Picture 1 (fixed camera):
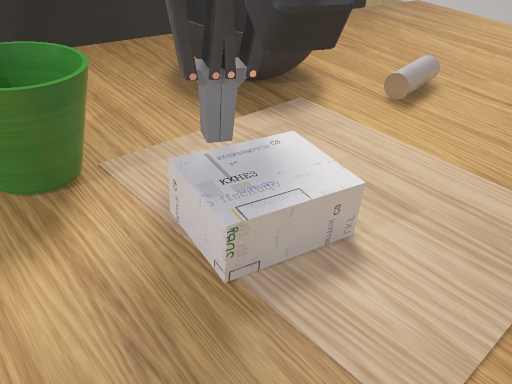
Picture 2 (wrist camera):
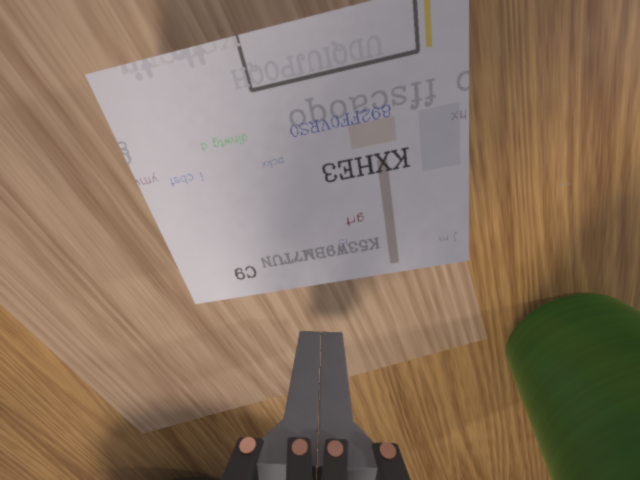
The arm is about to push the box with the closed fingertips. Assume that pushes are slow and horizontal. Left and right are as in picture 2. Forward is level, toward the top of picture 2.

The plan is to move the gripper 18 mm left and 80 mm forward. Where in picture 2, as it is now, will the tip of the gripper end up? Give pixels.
[266, 172]

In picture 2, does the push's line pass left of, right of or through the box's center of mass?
Left of it

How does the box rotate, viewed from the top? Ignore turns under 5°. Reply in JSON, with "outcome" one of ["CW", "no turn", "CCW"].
{"outcome": "CW"}
